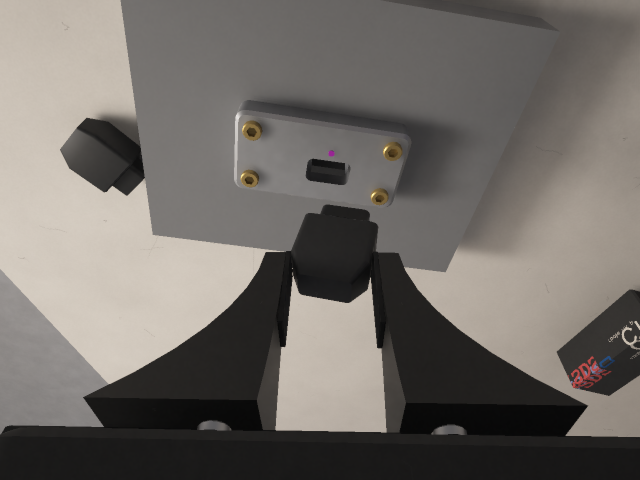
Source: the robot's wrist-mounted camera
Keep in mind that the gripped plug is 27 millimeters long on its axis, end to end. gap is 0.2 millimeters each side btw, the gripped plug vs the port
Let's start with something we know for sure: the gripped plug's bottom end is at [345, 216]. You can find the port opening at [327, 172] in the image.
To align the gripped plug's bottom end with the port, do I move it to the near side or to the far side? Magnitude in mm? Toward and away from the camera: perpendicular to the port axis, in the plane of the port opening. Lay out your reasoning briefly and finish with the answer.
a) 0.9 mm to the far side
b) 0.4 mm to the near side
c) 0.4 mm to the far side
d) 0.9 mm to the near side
Tip at [345, 216], port at [327, 172]
Gap along the axis ≈ 23.1 mm
Pushed straight in, it lands at [344, 174]
Its miss has a component of 2.5 px to the far side
Scale that way ≈ 2.66 px/mm
Offset = 2.5 / 2.66 = 0.9 mm
So: d
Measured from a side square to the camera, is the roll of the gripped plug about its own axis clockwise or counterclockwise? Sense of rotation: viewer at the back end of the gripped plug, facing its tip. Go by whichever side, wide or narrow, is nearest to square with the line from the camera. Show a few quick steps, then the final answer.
Across its tip, its midline runs from [322, 213] to [369, 220]
Square to the camera, that would run from [323, 210] to [368, 223]
So it's rolled about 11° counterclockwise
So: Counterclockwise
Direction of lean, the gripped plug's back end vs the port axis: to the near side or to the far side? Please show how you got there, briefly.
If it were straight, the gripped plug would be seen about 37° from end-on
It's seen about 43° from end-on
Its back end leans 43 - 37 = 6° to the far side, so its tip points to the near side
So: Far side
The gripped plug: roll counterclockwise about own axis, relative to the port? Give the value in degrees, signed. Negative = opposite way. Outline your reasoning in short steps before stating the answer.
Across its tip, its midline runs from [322, 213] to [369, 220]
Matched to the port, that would run from [323, 210] to [369, 223]
So it's rolled about 9° counterclockwise
So: 9
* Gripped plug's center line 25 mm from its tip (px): [326, 283]
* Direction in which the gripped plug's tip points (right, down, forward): [0.24, -0.71, 0.66]
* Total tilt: 14°
